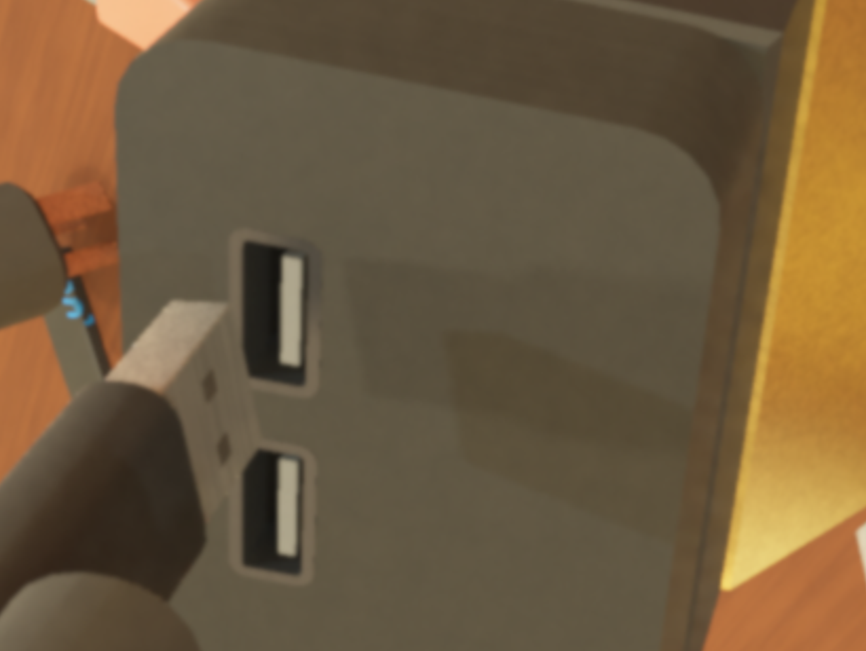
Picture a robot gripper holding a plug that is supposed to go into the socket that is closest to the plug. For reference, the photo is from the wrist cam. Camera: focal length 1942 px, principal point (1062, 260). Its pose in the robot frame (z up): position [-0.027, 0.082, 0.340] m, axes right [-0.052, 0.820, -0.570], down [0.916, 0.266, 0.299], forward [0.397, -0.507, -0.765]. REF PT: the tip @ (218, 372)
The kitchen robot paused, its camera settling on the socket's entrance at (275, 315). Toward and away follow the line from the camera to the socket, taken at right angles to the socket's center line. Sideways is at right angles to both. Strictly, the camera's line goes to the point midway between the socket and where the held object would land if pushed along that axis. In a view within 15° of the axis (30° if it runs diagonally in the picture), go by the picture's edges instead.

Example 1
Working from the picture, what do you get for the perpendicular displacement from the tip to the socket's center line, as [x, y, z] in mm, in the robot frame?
[0.2, 0.6, -0.4]

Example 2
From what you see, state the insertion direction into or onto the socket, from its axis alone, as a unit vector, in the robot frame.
[-0.11, -0.54, -0.83]

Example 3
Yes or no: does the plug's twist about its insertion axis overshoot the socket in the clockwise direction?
No

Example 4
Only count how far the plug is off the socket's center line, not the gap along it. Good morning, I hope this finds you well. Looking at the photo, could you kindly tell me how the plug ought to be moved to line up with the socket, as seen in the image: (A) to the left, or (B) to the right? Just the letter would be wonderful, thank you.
B

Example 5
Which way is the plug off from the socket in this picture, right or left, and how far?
Left, 0.8 mm
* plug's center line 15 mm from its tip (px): (123, 497)
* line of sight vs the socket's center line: 39°
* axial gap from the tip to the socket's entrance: 8.4 mm
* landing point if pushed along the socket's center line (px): (264, 311)
